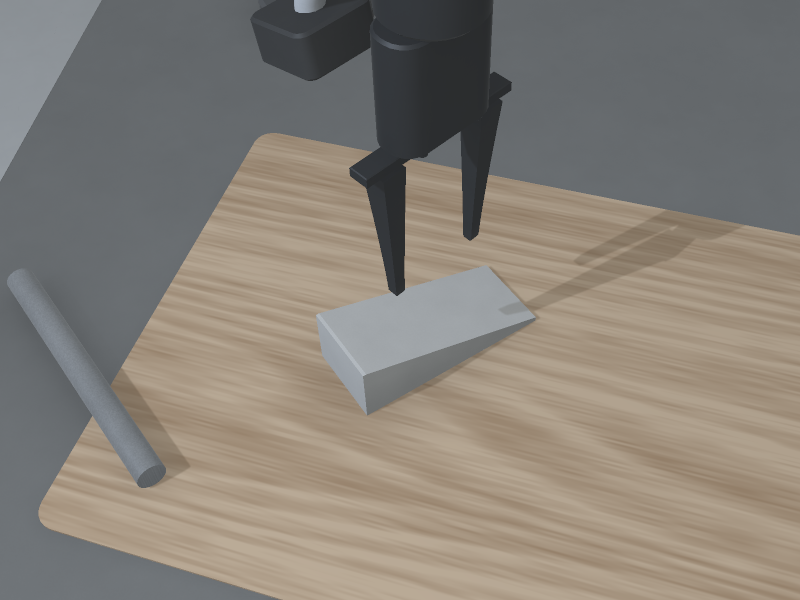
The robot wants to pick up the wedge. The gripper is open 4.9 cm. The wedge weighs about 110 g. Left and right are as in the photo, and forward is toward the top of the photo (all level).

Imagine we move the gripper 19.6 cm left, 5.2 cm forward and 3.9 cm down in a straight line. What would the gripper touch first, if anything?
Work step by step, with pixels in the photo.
Path of the gripper's tip: (434, 263) to (103, 247)
Height above the table: 6.7 cm to 2.8 cm
Nothing is in the way.
Answer: Nothing
